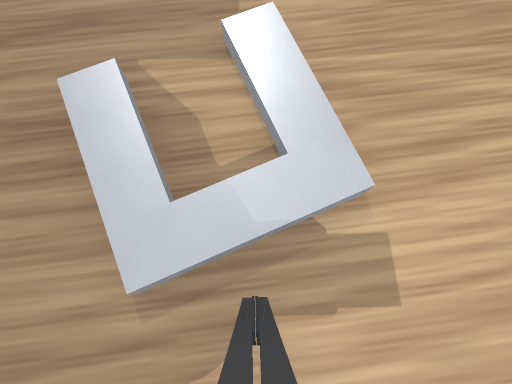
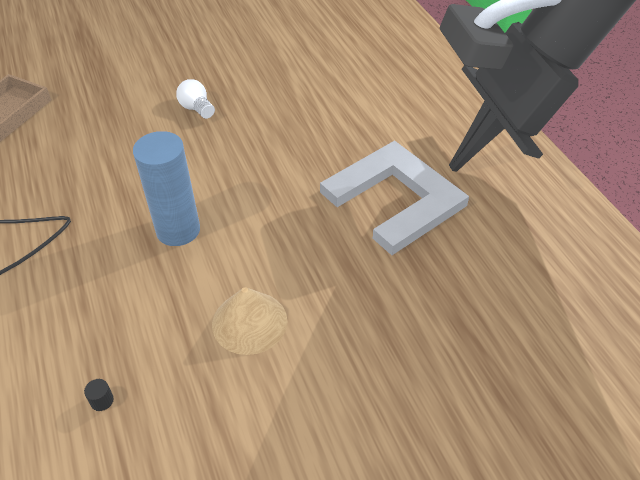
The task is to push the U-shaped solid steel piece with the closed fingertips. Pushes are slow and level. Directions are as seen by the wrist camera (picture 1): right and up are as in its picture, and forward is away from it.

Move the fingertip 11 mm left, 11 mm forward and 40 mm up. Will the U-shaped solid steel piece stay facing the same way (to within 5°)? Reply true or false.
true
